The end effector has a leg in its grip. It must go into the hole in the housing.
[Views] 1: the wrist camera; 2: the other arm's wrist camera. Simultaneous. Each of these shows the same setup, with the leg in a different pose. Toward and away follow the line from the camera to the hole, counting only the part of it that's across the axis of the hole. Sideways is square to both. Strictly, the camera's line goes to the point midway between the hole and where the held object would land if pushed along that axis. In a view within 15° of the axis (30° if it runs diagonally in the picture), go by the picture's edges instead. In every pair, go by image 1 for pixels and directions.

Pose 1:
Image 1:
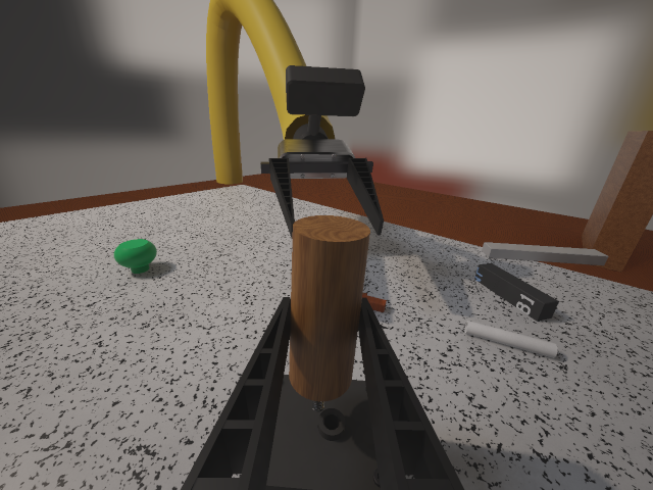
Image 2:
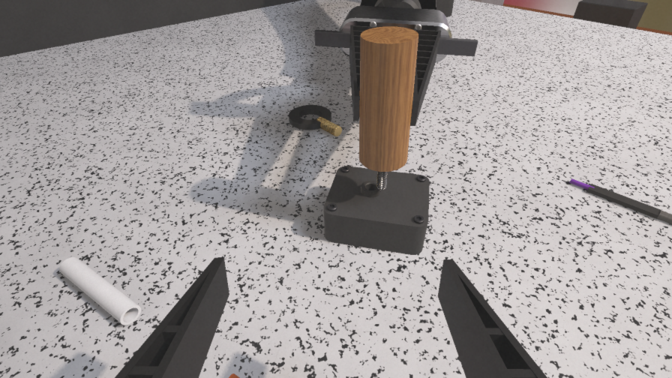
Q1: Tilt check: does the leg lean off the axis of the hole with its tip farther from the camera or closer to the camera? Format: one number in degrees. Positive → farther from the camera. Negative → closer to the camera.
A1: -1
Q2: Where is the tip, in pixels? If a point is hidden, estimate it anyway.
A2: (318, 406)
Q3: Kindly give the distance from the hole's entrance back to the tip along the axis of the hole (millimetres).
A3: 4

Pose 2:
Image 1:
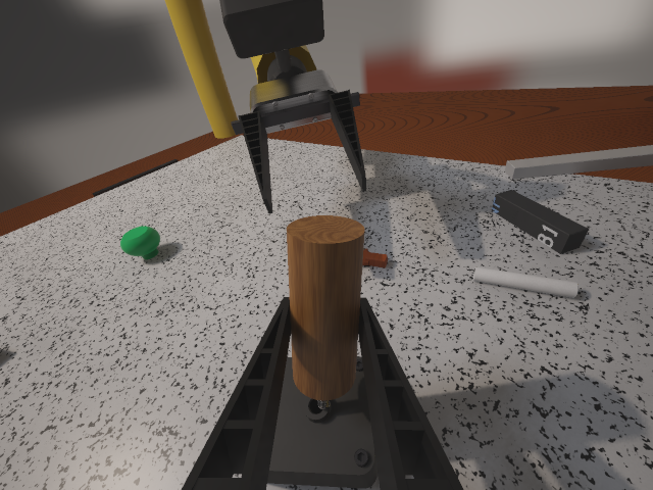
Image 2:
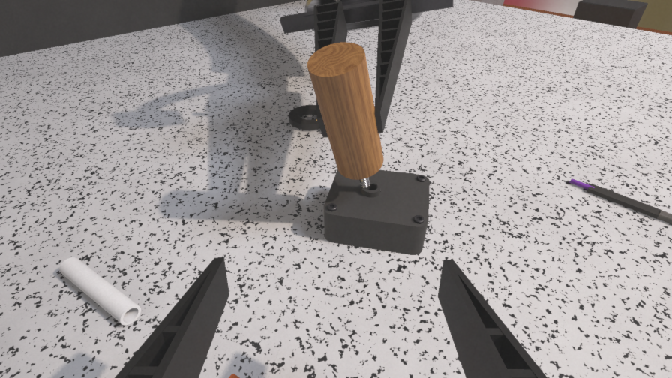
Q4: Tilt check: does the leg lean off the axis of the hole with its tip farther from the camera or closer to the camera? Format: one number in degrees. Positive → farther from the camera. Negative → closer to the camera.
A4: -9
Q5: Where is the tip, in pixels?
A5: (324, 404)
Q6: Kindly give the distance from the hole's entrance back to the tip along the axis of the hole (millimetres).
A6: 1
